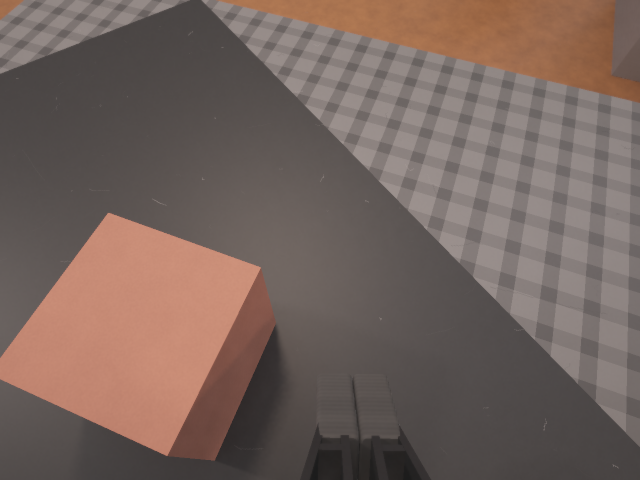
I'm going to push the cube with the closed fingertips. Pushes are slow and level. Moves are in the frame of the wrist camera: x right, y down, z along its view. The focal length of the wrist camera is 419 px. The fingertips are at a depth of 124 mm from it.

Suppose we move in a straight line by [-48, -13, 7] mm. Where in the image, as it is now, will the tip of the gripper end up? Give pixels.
[195, 347]

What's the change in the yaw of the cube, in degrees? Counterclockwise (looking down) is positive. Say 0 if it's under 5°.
0

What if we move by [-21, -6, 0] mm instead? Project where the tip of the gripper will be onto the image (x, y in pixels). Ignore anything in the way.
[281, 375]

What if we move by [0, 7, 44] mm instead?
[343, 371]
